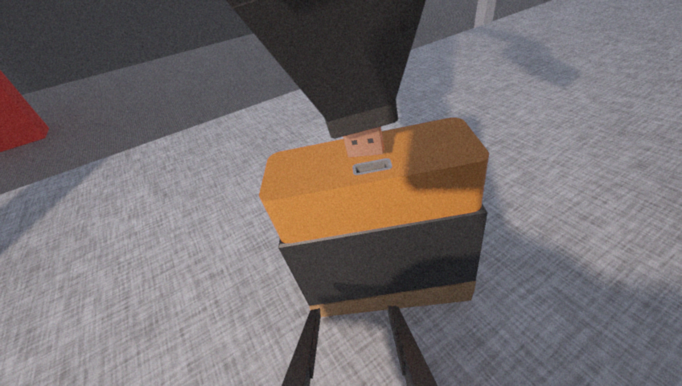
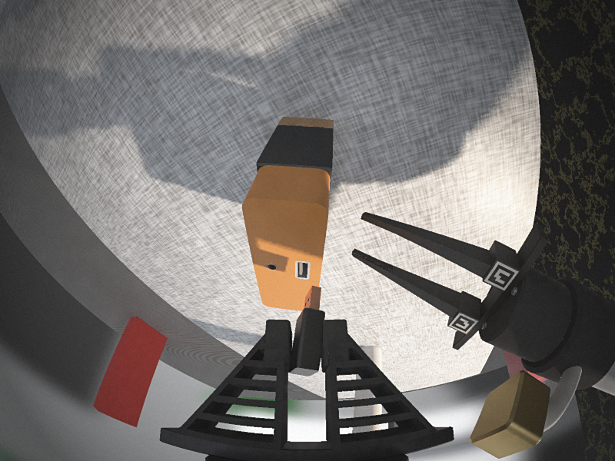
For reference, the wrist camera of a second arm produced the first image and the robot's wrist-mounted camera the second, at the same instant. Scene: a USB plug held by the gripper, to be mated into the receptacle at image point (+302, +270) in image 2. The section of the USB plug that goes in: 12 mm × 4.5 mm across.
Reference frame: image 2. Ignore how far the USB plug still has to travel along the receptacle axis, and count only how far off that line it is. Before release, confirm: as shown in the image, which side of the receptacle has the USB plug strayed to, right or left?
Right
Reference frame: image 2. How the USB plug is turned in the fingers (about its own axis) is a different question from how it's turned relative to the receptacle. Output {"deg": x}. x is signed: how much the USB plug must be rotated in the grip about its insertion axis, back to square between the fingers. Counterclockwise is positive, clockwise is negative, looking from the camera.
{"deg": 14}
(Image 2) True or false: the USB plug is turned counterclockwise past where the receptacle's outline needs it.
False
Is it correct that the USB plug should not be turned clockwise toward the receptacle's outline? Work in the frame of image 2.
Yes
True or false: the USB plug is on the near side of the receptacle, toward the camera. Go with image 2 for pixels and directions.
False
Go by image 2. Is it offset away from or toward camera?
Away
